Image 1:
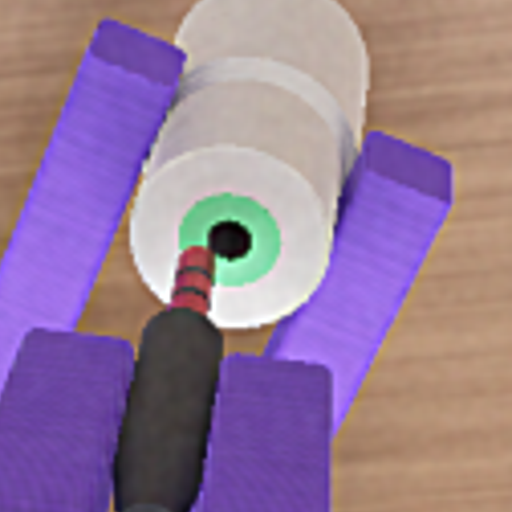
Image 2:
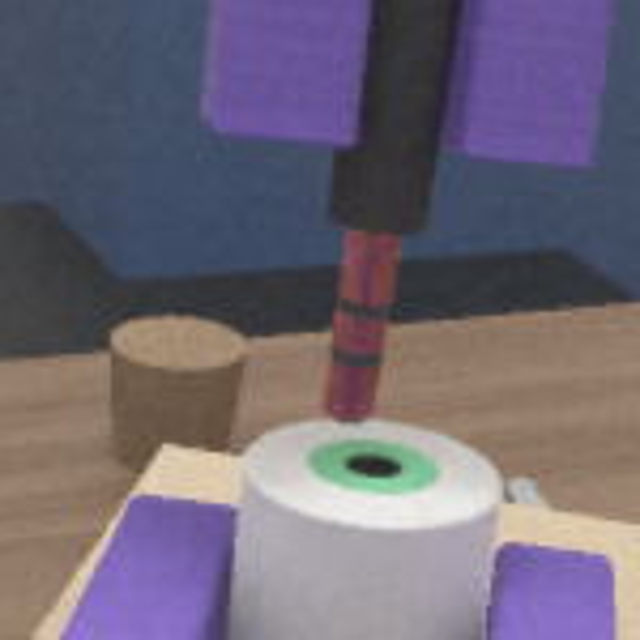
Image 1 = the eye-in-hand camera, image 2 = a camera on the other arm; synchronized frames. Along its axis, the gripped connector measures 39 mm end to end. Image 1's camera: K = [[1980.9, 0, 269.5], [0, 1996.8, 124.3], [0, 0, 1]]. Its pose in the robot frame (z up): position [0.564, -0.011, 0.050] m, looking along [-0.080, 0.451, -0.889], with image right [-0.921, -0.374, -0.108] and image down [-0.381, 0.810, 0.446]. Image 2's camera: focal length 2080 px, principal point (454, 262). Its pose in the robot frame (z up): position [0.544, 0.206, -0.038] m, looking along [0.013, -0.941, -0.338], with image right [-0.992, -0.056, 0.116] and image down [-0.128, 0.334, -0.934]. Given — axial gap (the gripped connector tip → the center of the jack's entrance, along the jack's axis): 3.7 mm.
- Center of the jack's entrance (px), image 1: (229, 240)
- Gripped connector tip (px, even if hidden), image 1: (197, 260)
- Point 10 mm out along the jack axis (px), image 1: (216, 296)
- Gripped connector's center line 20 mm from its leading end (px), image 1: (174, 384)
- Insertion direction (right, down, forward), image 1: [0.09, -0.41, 0.91]
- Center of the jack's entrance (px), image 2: (373, 466)
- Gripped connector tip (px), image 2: (347, 417)
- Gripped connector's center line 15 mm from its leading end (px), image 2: (378, 205)
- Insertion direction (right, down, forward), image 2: [-0.12, 0.95, 0.30]
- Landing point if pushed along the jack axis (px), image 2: (341, 468)
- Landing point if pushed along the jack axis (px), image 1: (203, 240)
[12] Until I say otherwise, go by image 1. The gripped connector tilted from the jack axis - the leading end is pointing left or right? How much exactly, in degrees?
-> 2° left
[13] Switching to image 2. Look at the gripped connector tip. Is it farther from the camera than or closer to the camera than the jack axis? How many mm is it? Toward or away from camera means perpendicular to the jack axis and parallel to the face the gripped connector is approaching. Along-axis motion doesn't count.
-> 1 mm closer
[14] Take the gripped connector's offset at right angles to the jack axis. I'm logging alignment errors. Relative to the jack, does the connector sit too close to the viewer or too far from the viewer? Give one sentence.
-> It sits too close to the viewer.
